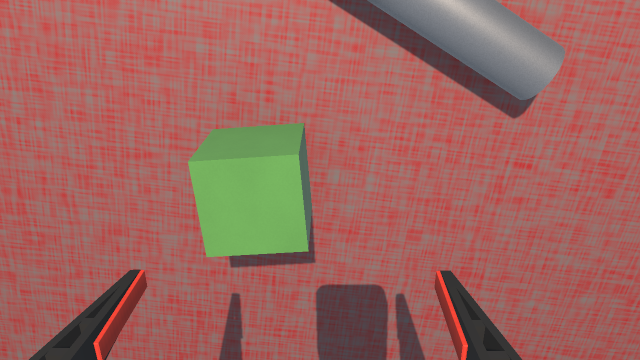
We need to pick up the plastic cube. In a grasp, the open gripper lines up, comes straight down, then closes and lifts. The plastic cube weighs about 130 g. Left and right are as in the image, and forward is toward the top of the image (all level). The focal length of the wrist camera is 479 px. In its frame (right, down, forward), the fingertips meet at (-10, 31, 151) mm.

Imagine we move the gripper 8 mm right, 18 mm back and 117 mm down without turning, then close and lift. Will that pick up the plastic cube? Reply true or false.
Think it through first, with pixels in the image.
Open fingertips: (239, 184) and (403, 183)
Their height above the table: 19 mm
Way in: a finger hits the plastic cube at (226, 205).
Answer: false
